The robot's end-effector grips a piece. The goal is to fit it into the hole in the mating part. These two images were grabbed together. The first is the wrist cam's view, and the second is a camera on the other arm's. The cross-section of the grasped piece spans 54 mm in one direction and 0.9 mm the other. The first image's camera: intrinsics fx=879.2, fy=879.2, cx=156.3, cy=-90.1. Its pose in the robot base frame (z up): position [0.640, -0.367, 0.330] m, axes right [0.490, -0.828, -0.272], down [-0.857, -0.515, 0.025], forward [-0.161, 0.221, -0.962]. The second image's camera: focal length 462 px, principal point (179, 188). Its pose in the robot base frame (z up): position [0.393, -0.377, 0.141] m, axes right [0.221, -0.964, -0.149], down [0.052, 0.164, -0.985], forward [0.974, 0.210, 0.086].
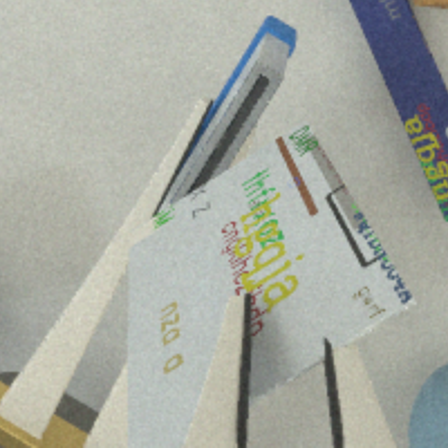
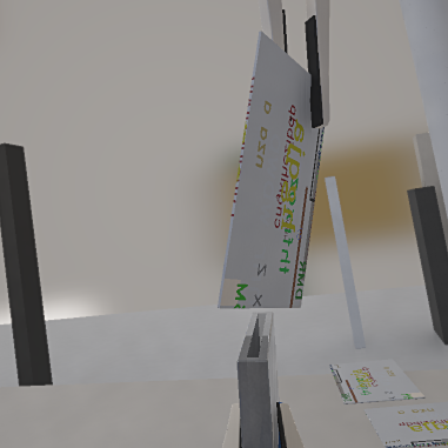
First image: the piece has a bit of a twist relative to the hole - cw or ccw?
cw
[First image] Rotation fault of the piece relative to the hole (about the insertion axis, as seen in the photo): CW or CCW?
CW
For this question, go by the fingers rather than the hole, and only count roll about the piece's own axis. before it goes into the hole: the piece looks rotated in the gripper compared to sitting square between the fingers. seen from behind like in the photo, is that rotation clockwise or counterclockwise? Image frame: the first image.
counterclockwise
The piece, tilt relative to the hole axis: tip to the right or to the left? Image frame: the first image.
Left
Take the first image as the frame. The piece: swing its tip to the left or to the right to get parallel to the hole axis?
Right
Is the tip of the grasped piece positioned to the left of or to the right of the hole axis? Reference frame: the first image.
Right
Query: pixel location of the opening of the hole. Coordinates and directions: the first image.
(211, 164)
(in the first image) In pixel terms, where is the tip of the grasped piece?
(217, 177)
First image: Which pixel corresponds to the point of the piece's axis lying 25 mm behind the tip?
(228, 220)
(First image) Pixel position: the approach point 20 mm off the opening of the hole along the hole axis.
(200, 194)
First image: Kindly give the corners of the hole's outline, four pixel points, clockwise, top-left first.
(260, 73), (271, 80), (164, 252), (154, 245)
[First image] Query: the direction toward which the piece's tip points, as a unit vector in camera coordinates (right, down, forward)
[-0.03, -0.09, 1.00]
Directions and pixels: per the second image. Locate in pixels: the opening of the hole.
(258, 331)
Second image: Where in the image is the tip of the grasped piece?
(264, 308)
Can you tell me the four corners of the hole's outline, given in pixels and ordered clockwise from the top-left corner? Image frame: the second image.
(258, 313), (266, 313), (258, 357), (246, 357)
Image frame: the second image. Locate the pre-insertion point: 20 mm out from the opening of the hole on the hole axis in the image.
(254, 270)
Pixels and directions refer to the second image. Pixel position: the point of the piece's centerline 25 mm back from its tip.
(274, 234)
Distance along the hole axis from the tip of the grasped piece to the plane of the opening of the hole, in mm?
7 mm
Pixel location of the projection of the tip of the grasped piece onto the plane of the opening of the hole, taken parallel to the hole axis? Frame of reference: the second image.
(265, 330)
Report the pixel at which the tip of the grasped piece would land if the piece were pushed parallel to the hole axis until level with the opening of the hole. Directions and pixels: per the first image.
(221, 167)
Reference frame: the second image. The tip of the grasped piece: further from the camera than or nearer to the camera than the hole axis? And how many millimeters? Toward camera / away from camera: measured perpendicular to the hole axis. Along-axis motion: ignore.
Further, 1 mm
